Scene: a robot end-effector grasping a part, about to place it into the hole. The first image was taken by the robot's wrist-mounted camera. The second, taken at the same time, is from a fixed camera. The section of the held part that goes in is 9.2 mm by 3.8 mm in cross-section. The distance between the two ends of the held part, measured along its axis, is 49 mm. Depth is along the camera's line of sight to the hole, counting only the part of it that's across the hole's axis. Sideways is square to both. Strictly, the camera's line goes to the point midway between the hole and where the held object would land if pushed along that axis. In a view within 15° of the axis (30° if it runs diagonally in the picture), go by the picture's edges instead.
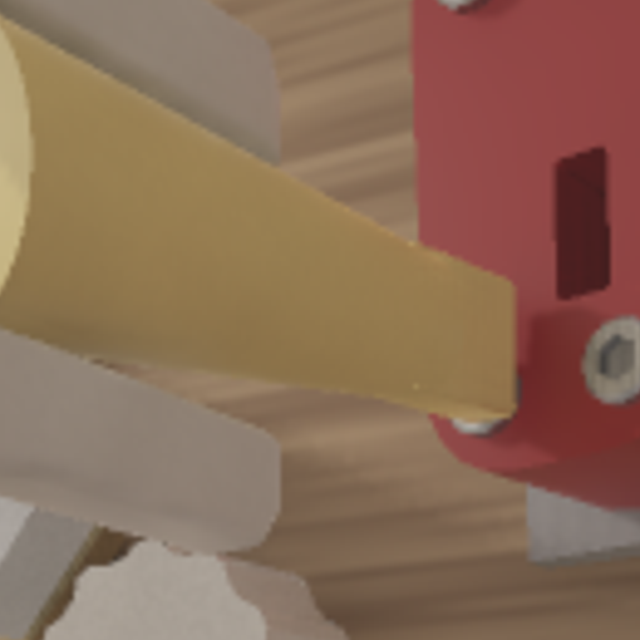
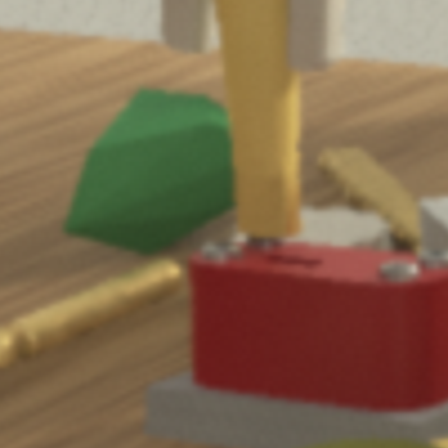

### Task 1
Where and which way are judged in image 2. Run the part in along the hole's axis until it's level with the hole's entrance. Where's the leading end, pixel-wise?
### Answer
[270, 249]

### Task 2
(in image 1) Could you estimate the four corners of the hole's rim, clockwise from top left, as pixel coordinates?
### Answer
[552, 161], [606, 143], [611, 287], [557, 302]

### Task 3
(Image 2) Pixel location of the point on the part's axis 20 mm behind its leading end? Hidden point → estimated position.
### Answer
[262, 101]

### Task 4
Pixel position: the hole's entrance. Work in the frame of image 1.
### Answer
[581, 224]

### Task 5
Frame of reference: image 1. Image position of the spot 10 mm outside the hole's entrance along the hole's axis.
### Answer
[504, 179]

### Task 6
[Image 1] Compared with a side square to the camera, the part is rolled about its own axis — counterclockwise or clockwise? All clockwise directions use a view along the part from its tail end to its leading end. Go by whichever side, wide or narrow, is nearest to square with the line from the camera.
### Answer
Counterclockwise

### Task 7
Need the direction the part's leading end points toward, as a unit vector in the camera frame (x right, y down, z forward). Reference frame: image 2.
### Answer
[0.01, 0.97, 0.23]

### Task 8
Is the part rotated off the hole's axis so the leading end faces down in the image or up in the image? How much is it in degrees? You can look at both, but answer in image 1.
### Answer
2.2 deg up

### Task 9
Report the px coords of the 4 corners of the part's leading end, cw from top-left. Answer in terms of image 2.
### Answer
[239, 235], [253, 231], [301, 234], [287, 238]

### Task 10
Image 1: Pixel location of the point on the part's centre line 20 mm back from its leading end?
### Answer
[318, 295]

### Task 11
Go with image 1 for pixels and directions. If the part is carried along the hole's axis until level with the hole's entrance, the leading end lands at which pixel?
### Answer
[508, 360]

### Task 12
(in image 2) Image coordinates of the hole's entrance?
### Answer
[292, 260]

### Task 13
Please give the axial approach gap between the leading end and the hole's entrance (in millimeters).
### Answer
2.1

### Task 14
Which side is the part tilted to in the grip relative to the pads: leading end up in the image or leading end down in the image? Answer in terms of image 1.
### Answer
Up

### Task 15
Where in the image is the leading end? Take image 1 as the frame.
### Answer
[492, 353]

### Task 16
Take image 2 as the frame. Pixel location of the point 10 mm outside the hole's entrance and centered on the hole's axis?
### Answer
[291, 193]

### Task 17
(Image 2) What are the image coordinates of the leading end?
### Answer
[270, 235]

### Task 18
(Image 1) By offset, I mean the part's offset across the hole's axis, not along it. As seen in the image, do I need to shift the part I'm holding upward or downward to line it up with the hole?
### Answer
upward
